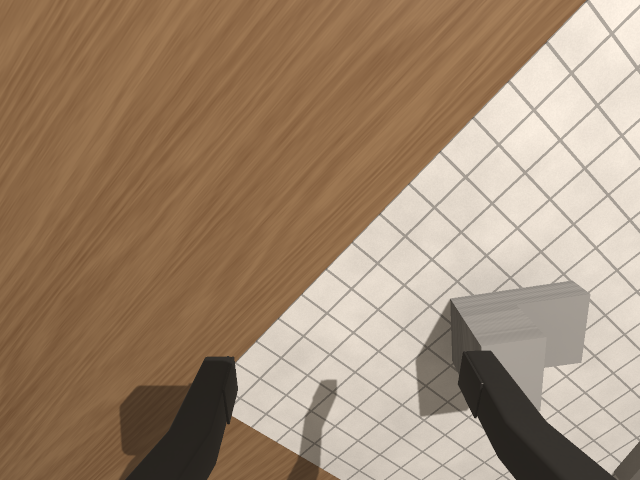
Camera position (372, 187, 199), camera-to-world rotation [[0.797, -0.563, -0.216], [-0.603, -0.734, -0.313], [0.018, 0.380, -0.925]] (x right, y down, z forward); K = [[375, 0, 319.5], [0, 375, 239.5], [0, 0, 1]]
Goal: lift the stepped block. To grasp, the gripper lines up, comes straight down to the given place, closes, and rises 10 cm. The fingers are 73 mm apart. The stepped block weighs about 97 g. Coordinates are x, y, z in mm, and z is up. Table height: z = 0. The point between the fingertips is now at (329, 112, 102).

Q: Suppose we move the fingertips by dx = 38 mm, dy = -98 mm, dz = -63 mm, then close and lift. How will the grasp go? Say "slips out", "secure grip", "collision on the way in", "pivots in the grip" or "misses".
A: secure grip

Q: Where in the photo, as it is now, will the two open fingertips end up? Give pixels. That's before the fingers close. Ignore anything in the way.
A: (433, 368) and (567, 365)

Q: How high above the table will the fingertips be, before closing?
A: 39 mm

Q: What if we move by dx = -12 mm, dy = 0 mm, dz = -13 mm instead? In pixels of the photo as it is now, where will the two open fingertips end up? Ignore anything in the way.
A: (219, 362) and (418, 358)

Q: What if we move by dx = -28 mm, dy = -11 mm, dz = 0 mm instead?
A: (197, 432) and (405, 427)

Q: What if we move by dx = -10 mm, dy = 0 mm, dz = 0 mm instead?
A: (213, 387) and (433, 382)

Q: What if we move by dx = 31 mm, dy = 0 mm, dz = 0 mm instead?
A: (312, 323) and (549, 318)
